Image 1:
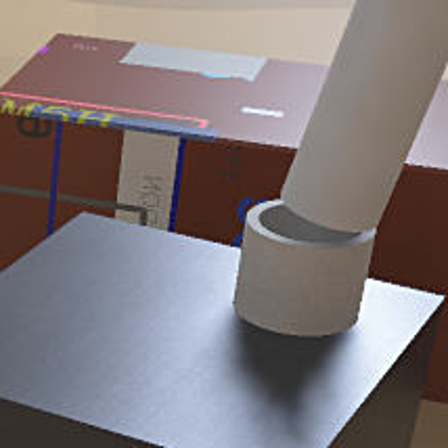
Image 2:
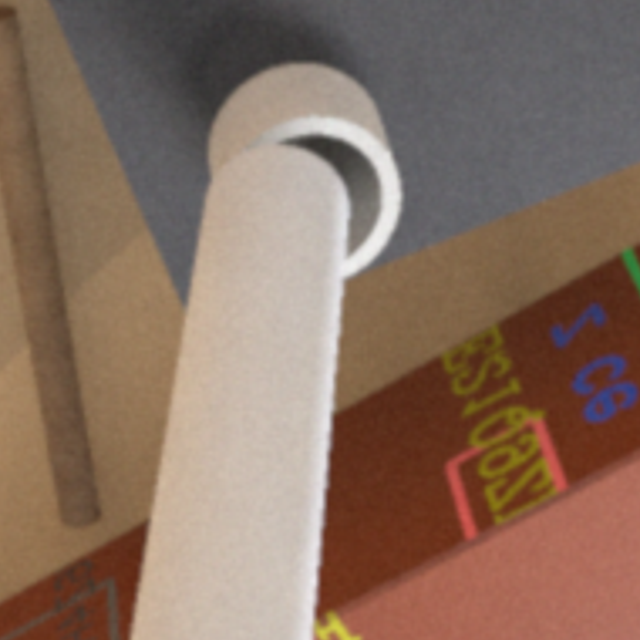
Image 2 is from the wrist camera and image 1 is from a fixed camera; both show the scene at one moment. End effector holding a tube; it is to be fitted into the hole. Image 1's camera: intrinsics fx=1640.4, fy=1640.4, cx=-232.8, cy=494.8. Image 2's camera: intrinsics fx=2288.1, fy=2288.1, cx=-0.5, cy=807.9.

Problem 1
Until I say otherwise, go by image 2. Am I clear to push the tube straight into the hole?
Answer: No. Swing the tube's back end 10° to the right and 4° nearer to the camera, pivoting on its tip. Shift the tube 2.6 mm to the right and 1.7 mm further from the camera. Then guide it straight in.
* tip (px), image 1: x=329, y=208
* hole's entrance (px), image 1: x=310, y=222
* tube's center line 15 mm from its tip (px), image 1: x=380, y=84
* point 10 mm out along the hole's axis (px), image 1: x=325, y=140
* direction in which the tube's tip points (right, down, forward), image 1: [-0.17, 0.79, 0.59]
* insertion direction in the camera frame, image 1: [0.01, 0.84, 0.54]
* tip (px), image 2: x=276, y=209
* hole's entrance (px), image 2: x=309, y=204
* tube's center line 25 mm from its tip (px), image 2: x=253, y=392
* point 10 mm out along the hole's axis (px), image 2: x=323, y=258
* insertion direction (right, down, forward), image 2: [0.00, -0.63, 0.78]
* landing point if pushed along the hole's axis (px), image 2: x=273, y=193
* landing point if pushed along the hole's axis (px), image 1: x=324, y=233
